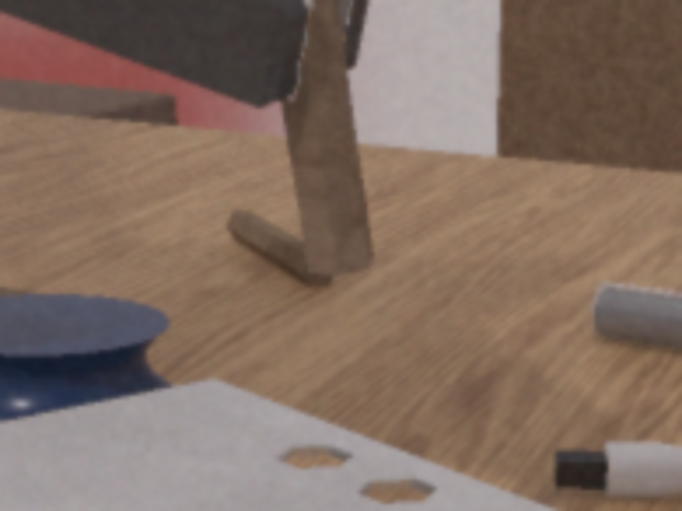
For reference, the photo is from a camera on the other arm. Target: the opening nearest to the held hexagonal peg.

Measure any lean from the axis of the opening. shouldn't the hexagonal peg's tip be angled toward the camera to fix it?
yes
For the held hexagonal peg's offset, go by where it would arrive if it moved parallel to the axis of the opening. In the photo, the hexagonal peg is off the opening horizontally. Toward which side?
The right side
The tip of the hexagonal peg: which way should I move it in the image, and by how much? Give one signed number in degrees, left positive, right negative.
8°
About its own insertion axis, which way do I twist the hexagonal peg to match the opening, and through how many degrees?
Clockwise, through 15 degrees.
